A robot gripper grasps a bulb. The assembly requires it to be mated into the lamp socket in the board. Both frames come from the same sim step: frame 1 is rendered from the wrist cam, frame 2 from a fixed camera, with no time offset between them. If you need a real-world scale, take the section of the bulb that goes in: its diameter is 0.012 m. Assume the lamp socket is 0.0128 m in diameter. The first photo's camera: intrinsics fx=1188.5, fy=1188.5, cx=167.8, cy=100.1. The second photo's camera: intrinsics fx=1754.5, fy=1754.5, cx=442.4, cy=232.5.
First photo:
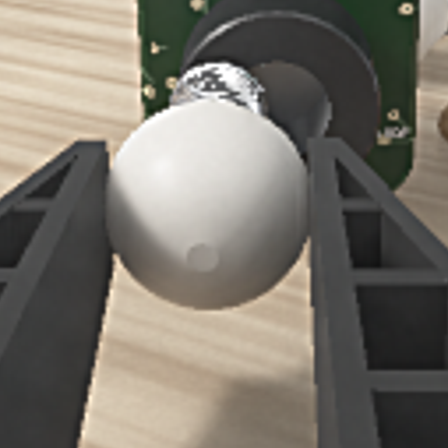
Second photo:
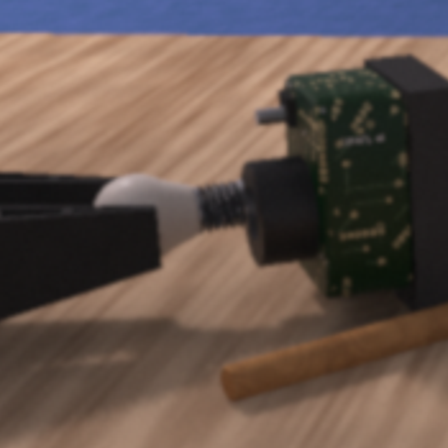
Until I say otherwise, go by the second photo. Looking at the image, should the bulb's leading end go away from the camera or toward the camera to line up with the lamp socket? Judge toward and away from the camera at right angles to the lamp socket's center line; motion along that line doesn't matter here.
toward
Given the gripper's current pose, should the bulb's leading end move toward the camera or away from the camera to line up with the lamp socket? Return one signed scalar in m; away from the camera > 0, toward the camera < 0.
-0.0064
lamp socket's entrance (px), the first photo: (276, 111)
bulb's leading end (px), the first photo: (218, 106)
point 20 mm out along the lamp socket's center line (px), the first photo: (277, 181)
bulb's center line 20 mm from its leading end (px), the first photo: (210, 181)
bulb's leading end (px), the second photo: (243, 202)
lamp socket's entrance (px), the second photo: (251, 214)
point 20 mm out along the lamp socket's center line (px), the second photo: (166, 225)
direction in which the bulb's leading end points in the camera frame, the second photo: [0.95, -0.16, 0.27]
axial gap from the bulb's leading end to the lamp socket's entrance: 0.0003 m
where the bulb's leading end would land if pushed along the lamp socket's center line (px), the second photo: (245, 202)
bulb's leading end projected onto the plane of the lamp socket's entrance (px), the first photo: (218, 105)
